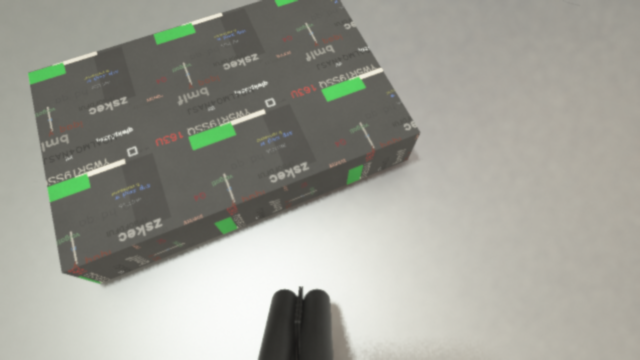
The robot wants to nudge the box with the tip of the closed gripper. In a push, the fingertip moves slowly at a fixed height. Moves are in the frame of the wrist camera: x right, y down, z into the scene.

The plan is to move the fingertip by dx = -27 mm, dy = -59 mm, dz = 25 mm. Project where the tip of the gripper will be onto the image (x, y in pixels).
(237, 140)

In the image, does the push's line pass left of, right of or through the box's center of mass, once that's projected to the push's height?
Through it

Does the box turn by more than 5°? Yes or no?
No
